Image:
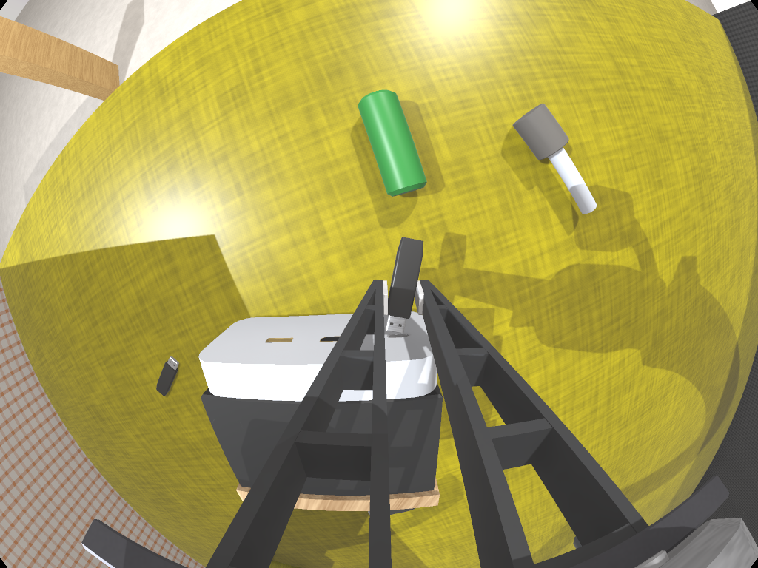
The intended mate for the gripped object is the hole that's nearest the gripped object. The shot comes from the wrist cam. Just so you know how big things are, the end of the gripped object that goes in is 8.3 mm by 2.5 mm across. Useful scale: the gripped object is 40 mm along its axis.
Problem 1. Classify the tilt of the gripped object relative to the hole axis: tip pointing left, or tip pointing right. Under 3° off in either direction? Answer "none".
left
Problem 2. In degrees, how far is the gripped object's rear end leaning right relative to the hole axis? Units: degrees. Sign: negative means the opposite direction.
13
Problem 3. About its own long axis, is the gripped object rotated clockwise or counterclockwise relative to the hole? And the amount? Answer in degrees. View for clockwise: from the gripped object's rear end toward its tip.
2° clockwise
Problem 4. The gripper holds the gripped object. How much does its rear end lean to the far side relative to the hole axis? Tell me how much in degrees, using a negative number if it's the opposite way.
6
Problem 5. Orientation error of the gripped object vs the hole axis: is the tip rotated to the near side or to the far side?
near side
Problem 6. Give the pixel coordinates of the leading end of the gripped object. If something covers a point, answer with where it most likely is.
(394, 331)
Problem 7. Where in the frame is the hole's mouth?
(398, 335)
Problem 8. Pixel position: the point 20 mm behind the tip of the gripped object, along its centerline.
(403, 285)
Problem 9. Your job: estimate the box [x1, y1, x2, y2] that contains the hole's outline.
[388, 333, 408, 337]
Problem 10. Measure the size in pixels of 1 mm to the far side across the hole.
0.9
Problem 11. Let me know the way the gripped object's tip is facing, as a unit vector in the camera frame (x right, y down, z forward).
[-0.18, 0.97, 0.14]
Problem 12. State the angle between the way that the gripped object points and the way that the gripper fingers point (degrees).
103
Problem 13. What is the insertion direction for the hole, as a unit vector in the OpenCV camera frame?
[0.05, 0.97, 0.24]
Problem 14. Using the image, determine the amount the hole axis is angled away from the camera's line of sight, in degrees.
66
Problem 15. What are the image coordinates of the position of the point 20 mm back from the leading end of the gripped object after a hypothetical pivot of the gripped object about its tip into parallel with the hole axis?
(392, 285)
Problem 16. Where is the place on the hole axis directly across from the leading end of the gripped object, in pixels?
(398, 330)
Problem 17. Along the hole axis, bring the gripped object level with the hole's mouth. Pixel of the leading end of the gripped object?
(394, 336)
